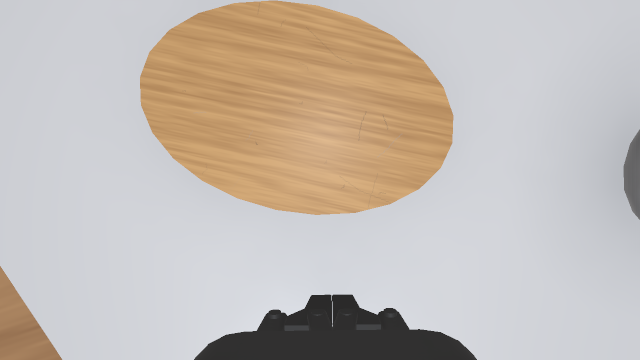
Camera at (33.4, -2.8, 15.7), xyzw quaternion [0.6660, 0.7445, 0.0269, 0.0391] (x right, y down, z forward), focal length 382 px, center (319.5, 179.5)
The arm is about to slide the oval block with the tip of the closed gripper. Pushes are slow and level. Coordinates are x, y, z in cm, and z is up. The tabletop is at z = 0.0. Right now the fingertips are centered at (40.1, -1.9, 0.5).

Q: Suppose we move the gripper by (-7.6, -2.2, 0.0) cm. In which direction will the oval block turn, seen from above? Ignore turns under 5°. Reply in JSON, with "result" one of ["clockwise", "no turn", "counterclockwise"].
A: {"result": "no turn"}
